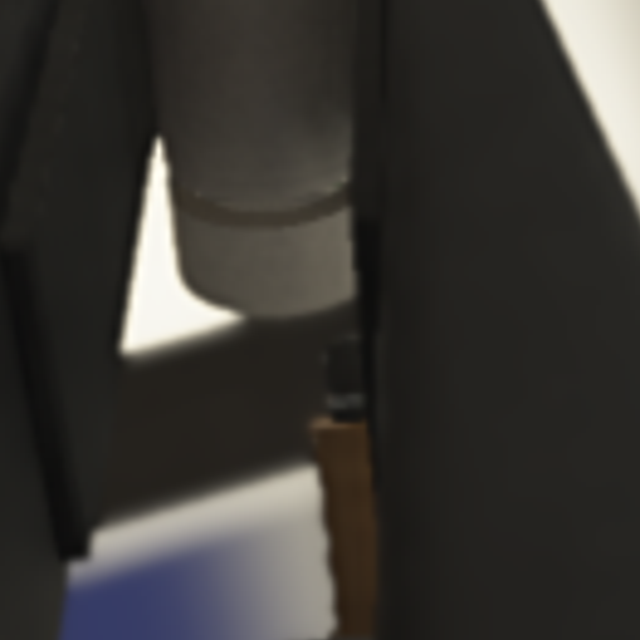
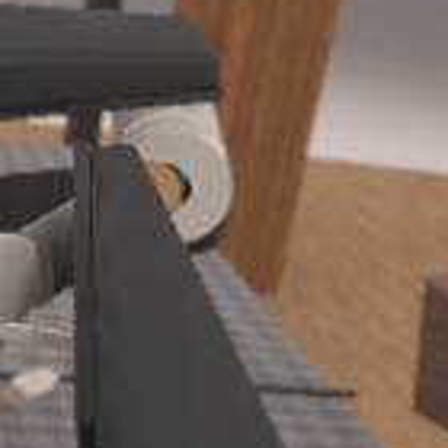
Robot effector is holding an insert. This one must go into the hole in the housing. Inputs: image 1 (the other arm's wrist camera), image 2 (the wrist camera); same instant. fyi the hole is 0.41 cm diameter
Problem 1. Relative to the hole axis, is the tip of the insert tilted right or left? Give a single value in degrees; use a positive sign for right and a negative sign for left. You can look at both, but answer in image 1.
-2
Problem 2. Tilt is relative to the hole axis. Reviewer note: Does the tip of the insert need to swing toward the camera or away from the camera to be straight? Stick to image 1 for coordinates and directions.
The tip needs to swing 29° toward the camera.
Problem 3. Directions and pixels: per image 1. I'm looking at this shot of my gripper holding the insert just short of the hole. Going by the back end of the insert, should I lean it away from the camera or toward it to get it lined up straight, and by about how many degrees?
Away from the camera, 29°
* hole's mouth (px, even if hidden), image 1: [281, 256]
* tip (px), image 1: [350, 337]
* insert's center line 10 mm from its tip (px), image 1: [371, 507]
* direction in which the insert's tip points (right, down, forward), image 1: [-0.13, -0.99, 0.06]
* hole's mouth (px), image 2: [173, 189]
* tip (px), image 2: [173, 177]
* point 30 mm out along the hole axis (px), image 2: [193, 317]
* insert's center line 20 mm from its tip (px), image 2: [76, 239]
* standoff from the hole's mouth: 5.9 mm
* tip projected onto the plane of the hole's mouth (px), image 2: [170, 157]
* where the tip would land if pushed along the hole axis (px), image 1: [343, 254]
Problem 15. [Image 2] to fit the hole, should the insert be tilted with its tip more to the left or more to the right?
left
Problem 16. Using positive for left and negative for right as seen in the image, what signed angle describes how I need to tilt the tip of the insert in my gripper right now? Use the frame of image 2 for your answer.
28°
